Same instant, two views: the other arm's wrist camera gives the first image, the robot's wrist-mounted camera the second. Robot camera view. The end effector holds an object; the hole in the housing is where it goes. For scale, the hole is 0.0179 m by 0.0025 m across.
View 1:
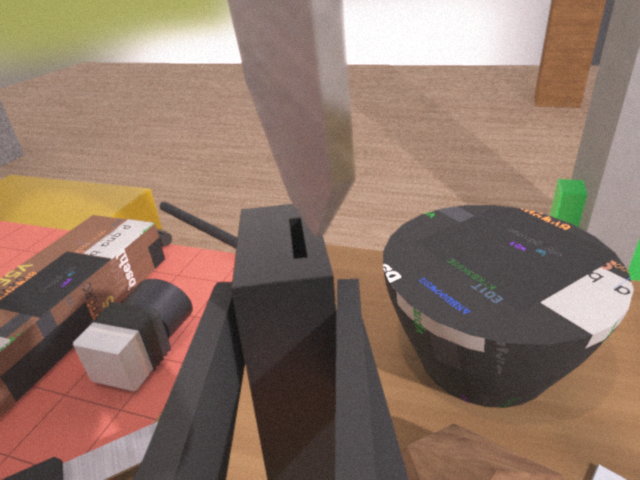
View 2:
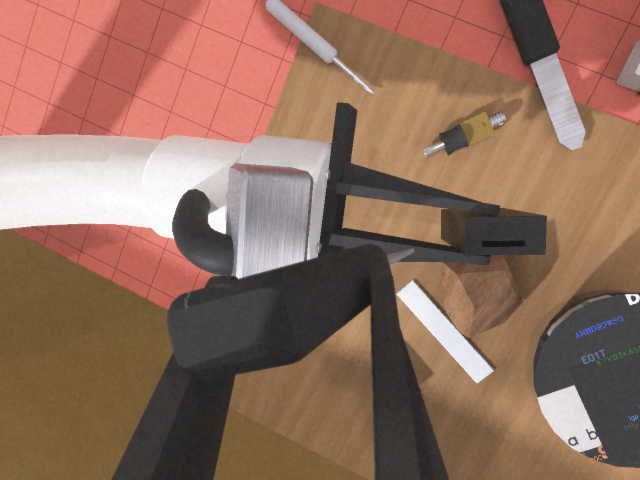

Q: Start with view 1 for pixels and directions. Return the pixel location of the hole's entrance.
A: (297, 236)

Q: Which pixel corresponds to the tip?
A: (305, 214)

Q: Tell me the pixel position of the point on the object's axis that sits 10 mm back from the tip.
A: (285, 92)

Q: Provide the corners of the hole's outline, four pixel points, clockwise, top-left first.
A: (288, 218), (300, 217), (308, 257), (293, 259)

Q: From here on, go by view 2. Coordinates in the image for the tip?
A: (395, 253)

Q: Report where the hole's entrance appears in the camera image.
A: (503, 243)

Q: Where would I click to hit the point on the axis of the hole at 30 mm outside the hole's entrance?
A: (529, 254)

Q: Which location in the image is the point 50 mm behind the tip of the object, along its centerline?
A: (361, 269)

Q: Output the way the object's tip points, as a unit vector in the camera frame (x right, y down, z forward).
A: [0.33, -0.06, 0.94]

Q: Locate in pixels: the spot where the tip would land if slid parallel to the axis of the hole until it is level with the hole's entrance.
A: (391, 245)

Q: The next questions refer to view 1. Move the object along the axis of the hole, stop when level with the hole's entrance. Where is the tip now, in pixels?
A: (327, 435)

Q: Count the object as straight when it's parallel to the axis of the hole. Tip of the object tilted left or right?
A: Right

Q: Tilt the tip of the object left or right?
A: Left

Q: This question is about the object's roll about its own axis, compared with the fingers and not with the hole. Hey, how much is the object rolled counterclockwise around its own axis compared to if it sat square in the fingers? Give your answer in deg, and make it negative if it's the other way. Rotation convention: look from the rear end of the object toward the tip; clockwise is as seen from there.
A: 15

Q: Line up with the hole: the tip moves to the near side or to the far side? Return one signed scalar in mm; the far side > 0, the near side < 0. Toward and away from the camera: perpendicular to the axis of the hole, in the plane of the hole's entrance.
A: 46.9

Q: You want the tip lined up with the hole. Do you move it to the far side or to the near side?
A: Far side

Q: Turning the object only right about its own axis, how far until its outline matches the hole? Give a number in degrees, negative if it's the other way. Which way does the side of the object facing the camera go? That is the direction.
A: -16

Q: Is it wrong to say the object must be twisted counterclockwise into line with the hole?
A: Yes

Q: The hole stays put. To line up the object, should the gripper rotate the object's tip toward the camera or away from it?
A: Rotate the tip 15° toward the camera.

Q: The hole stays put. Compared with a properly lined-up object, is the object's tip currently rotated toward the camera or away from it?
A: The tip is rotated 15° away from the camera.
